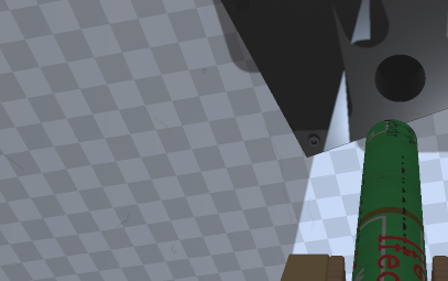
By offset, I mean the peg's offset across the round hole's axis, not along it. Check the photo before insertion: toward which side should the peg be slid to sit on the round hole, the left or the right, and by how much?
The right, 3 mm
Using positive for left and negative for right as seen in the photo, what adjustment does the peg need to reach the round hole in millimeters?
-3 mm
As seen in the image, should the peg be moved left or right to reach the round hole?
Right
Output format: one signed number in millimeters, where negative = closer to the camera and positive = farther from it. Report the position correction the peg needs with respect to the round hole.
-4
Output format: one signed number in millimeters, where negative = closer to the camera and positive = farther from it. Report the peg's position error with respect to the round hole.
4
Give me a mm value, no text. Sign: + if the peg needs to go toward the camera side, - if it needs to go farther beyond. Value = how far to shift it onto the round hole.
4
